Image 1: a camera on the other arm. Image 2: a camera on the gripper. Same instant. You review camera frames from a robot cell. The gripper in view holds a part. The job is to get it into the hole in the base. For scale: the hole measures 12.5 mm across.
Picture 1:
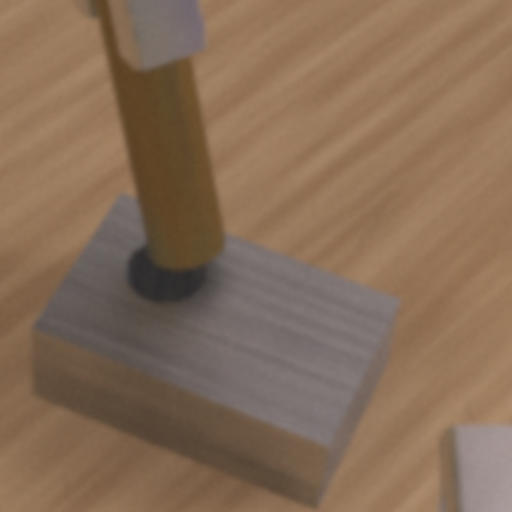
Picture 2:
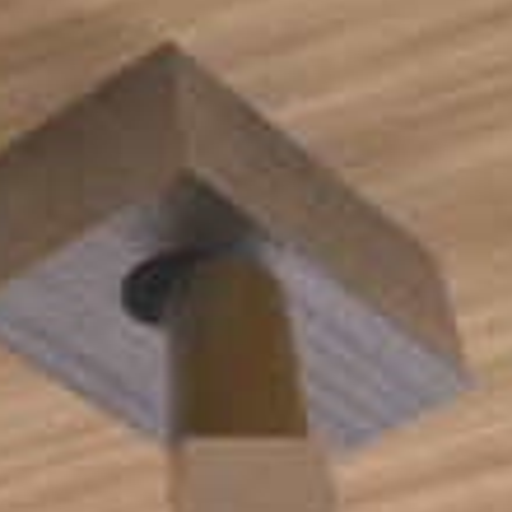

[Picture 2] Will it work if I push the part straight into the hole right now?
Not yet. Tilt the part's back end 21 deg away from the viewer, pivoting on its leading end. Move the part 4.0 mm to the left. Then slide it straight in.
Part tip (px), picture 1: (187, 246)
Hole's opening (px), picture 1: (165, 271)
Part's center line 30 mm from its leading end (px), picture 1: (153, 77)
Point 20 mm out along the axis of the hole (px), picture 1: (170, 186)
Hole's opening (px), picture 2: (182, 290)
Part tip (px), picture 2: (226, 311)
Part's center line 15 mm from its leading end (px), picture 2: (236, 404)
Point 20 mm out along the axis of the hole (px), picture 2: (205, 470)
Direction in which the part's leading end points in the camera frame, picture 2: [0.00, -0.31, 0.95]
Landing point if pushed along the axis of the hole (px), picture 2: (222, 283)
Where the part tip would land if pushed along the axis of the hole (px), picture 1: (186, 260)
